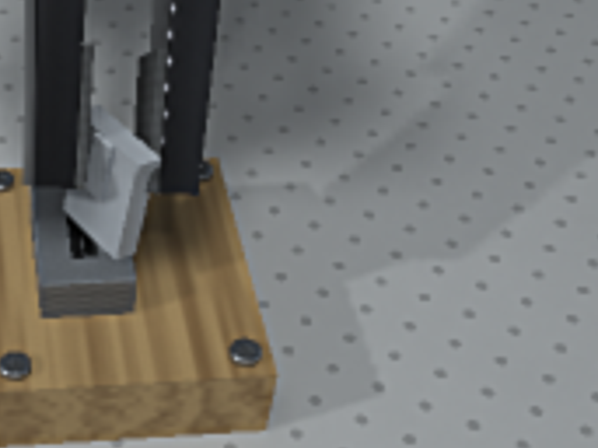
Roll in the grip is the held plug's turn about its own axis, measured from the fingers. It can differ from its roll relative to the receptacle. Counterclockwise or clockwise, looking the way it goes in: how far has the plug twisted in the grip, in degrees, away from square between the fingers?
counterclockwise, 31 degrees
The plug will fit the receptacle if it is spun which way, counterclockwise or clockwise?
clockwise
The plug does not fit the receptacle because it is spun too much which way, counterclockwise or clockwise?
counterclockwise
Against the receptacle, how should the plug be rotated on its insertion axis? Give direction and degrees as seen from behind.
Clockwise 31°
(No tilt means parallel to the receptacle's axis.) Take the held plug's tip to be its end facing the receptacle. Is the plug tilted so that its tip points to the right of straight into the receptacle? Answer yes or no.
no
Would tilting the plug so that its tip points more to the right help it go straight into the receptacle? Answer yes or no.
yes
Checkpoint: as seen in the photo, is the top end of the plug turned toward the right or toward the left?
right
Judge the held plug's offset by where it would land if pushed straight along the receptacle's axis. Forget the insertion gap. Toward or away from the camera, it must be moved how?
Away from the camera
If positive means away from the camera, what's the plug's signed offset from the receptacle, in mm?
-2.5 mm
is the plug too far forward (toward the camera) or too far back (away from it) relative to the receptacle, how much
too far forward, 2.5 mm
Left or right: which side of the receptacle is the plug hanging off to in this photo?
right
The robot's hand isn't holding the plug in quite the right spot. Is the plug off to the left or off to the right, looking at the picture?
It's off to the right.
